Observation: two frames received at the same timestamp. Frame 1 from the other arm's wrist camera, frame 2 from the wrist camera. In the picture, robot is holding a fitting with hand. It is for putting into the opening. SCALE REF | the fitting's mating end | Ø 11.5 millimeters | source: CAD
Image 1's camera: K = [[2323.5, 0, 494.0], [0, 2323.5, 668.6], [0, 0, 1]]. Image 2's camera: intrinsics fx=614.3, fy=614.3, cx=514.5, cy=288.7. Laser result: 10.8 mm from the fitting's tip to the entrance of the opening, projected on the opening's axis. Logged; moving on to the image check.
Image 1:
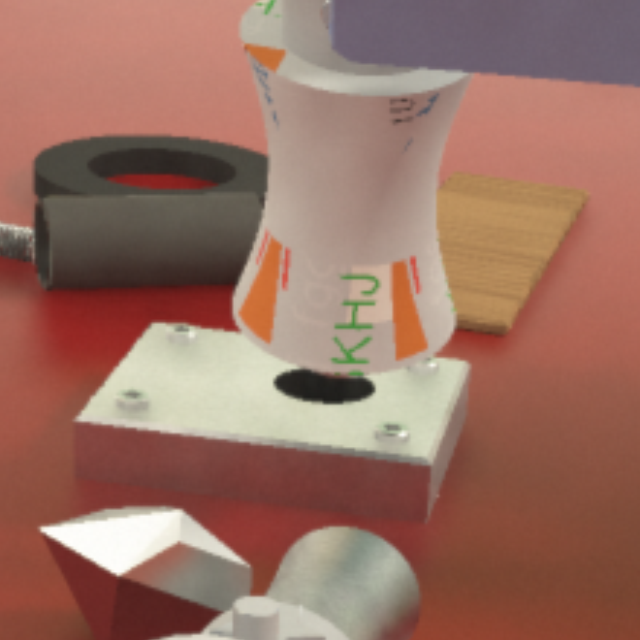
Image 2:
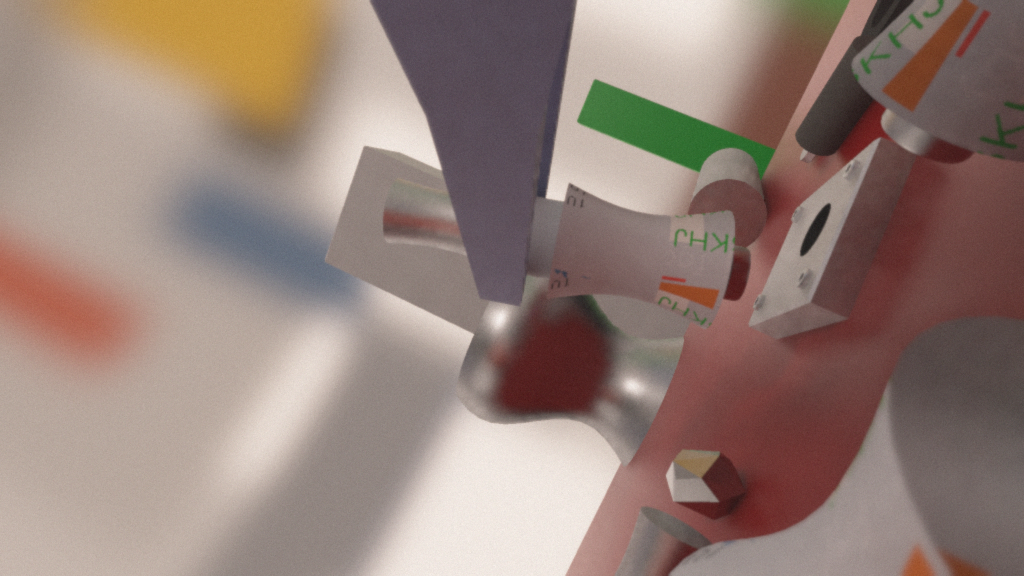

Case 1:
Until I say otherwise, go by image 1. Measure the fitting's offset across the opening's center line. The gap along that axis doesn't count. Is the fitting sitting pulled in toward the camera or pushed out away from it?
Pulled in toward the camera, 17.3 mm.
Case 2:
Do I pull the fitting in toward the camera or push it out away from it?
Push it out away from the camera, 17.3 mm.
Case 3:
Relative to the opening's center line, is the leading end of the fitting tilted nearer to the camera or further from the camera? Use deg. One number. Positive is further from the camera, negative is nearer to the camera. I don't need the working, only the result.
+15
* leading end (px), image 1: (341, 350)
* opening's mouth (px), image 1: (324, 385)
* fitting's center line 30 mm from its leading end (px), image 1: (357, 114)
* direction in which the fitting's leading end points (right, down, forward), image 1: [-0.10, 0.74, 0.66]
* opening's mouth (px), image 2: (814, 230)
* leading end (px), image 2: (741, 274)
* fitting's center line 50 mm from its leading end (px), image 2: (508, 231)
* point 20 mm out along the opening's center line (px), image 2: (726, 193)
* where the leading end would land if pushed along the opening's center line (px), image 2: (791, 296)
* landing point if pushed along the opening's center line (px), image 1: (336, 438)
